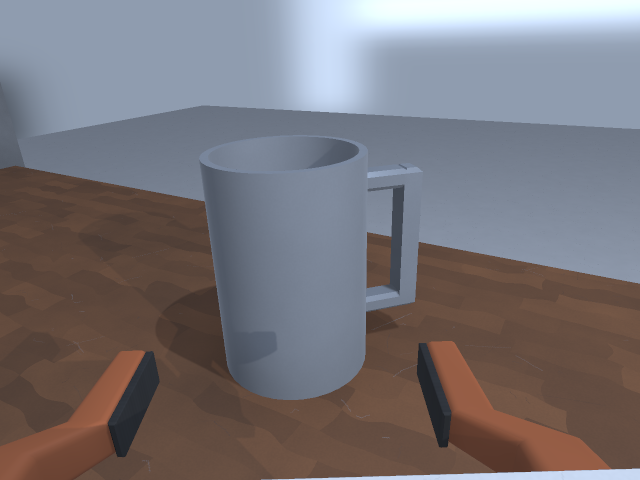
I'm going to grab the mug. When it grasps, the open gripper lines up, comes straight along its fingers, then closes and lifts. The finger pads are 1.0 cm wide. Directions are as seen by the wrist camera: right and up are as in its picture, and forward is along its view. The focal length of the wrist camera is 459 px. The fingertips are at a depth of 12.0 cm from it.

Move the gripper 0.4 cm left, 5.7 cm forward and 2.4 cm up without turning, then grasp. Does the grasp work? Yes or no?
No

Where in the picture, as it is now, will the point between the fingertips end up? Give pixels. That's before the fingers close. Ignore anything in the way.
[288, 260]

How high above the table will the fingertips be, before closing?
6.8 cm
